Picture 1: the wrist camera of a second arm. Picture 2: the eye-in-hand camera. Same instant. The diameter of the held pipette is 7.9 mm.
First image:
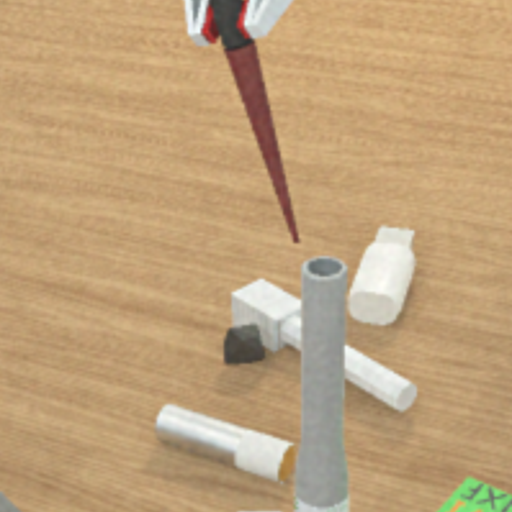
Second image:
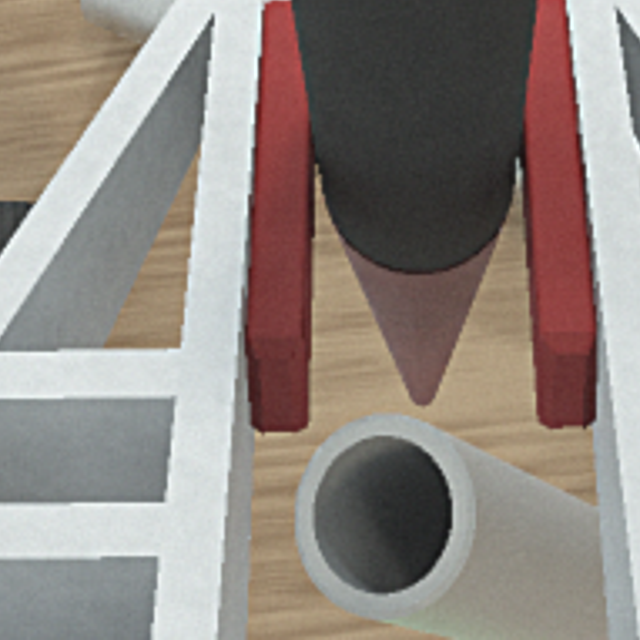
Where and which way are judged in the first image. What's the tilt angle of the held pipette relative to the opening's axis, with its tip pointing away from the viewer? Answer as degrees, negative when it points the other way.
-6
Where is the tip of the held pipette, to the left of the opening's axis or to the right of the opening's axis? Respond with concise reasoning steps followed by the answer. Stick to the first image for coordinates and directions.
Tip at (296, 242), opening at (324, 267)
Gap along the axis ≈ 9.4 mm
Pushed straight in, it lands at (296, 273)
Its miss has a component of 27.4 px to the left
Scale that way ≈ 3.88 px/mm
Offset = 27.4 / 3.88 = 7.1 mm
So: left
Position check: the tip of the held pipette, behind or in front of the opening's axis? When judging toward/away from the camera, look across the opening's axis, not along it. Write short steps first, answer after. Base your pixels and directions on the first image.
The first image: tip at (296, 242), opening at (324, 267)
The second image: tip at (422, 392), opening at (382, 513)
Let g be the gap along the axis, d the offset away from the first image's camera, and s the offset to the right in the first image
s ≈ -7.1 mm
In the first image it looks 6.3 mm out along the axis: 0.85 g + 0.53 d + 0.01 s = 6.3
In the second image it looks -0.2 mm out along the axis: 0.3 g - 0.65 d + 0.7 s = -0.2
Solving: g = 9.4 mm, d = -3.0 mm
So: in front
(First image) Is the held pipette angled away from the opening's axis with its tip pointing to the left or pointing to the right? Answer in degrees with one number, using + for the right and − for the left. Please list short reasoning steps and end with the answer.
Tip at (296, 242)
50 mm back along its center line: (244, 61)
If it were straight, that would be at (296, 60)
The difference has a component of 53.3 px to the left
At about 4.23 px/mm, that's 53.3 / 4.23 = 12.6 mm
Its rear end leans asin(12.6 / 50) = 15° that way, so its tip points to the right
So: 15
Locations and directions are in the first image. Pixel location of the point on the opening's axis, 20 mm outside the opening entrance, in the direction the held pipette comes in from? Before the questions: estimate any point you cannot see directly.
(325, 200)
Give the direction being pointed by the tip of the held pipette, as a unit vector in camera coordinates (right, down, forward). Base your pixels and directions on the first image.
[0.31, 0.88, 0.37]
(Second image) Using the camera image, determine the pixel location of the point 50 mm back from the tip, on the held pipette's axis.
(418, 198)
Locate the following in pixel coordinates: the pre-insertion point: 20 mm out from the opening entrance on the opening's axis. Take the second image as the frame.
(278, 475)
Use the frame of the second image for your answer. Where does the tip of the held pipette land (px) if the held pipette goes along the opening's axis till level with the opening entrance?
(463, 414)
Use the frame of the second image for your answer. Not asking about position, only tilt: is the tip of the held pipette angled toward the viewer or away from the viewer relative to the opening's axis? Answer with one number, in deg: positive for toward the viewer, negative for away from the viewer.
-14
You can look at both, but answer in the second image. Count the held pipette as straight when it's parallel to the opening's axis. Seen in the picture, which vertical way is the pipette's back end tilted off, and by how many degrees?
Up, 7°
